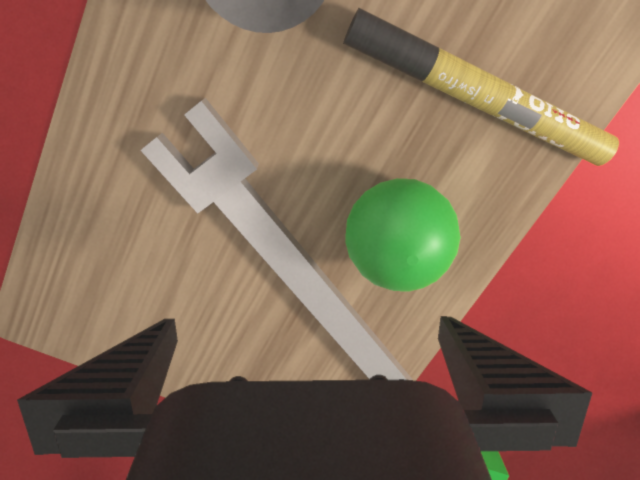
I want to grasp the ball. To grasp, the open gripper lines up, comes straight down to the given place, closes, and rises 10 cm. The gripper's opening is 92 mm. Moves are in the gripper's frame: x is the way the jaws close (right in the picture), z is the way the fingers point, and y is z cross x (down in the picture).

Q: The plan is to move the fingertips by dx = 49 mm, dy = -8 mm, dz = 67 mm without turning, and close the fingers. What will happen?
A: It's held firmly, and lifts cleanly.
